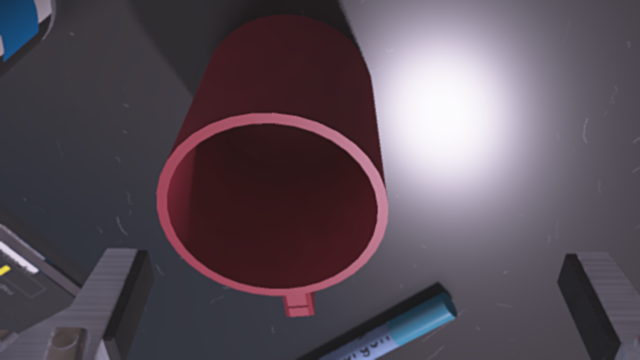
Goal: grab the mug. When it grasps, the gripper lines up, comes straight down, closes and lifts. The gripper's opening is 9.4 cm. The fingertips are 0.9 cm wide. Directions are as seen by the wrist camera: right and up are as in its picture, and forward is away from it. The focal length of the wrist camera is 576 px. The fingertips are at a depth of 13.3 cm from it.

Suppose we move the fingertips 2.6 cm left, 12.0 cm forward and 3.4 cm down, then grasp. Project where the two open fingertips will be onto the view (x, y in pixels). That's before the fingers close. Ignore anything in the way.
(171, 300) and (386, 302)

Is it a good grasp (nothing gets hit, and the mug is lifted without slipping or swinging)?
Yes.

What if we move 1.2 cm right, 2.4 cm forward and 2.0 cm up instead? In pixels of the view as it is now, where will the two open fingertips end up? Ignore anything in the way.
(219, 179) and (565, 180)

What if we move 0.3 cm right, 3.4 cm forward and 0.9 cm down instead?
(197, 277) and (522, 280)
